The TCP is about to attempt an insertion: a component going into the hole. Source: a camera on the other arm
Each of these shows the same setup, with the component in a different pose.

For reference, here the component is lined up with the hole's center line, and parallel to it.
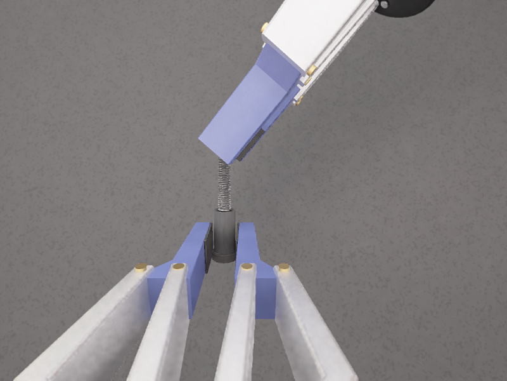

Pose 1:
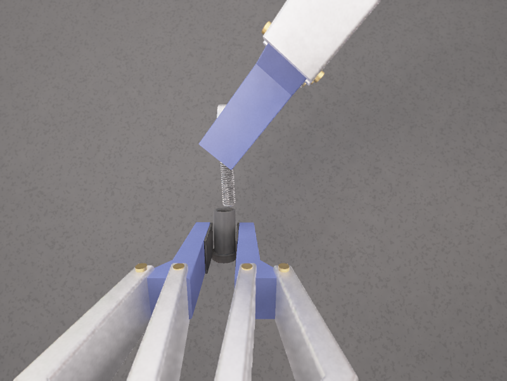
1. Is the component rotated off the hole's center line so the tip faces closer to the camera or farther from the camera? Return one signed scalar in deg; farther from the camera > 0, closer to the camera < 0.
12

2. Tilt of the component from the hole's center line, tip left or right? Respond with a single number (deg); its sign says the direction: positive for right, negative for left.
3
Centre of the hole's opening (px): (224, 209)
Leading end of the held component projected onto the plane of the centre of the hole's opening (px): (229, 208)
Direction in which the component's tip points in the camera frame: [0.02, 0.94, 0.35]

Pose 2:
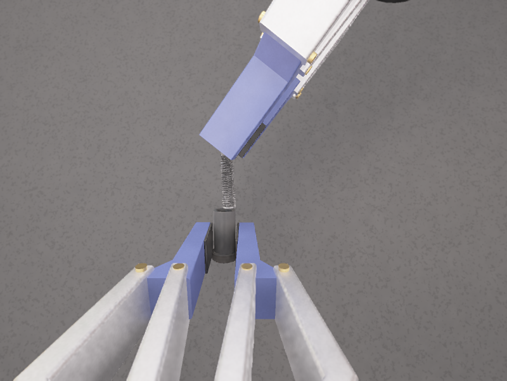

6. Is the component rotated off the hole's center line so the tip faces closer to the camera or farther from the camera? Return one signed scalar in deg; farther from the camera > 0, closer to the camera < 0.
-1

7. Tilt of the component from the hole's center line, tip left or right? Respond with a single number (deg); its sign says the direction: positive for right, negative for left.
3
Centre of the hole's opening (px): (224, 209)
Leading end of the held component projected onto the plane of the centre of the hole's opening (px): (229, 210)
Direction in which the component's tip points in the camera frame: [0.04, 0.99, 0.15]

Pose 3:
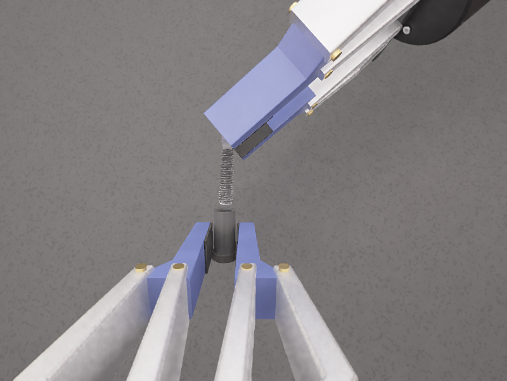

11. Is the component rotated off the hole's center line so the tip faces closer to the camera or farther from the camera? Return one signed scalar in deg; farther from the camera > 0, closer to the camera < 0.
0

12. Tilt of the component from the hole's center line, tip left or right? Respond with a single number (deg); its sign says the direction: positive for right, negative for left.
-3
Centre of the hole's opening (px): (224, 209)
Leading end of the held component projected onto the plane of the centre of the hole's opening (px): (225, 213)
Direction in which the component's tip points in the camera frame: [-0.06, 0.99, 0.15]

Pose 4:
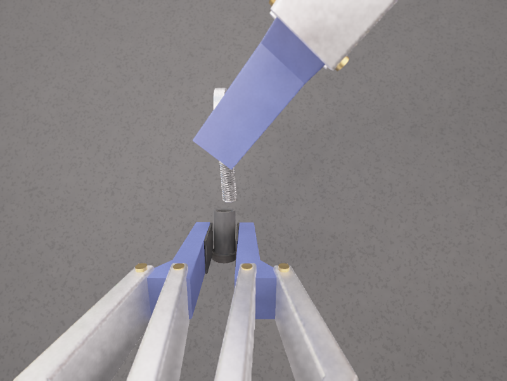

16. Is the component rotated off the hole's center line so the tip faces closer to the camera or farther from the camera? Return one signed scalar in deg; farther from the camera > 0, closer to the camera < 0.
19

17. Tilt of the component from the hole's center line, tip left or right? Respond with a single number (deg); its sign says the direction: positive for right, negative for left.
4
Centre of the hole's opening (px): (224, 209)
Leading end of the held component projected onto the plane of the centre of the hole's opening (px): (229, 214)
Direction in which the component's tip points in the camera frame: [0.03, 0.88, 0.48]

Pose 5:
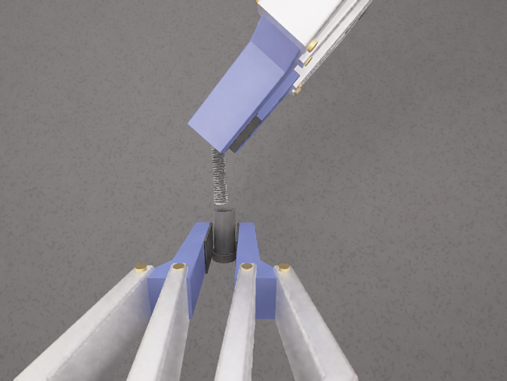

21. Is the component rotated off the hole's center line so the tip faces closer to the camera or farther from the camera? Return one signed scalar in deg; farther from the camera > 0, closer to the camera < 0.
2

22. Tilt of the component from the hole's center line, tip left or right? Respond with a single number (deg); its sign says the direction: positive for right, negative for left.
3
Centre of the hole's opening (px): (224, 209)
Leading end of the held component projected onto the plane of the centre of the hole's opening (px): (221, 213)
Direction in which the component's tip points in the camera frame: [0.03, 0.98, 0.20]

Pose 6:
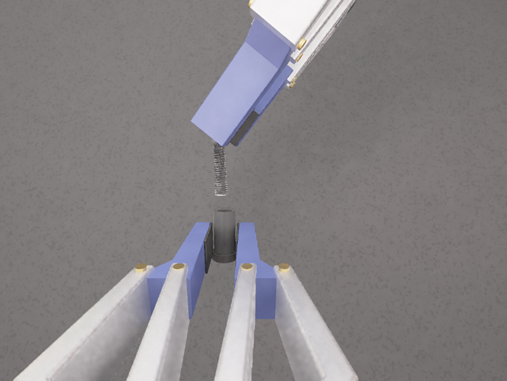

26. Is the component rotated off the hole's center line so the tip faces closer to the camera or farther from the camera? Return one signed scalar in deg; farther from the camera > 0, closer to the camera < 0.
1

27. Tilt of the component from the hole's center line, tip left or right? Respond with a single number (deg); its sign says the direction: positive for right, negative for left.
2
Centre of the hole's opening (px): (224, 209)
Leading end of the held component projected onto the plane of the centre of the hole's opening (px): (221, 209)
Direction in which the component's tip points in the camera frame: [0.03, 0.99, 0.17]

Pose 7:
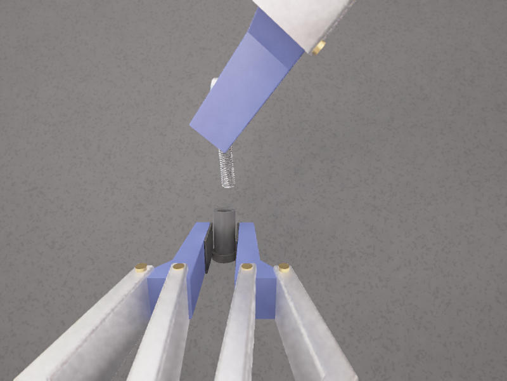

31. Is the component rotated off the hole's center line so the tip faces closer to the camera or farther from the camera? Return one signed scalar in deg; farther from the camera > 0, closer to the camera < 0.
19

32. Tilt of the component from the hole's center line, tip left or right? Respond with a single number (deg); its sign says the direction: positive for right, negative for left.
5
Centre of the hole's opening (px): (224, 209)
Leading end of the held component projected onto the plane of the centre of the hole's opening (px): (228, 210)
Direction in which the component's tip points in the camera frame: [0.04, 0.88, 0.47]
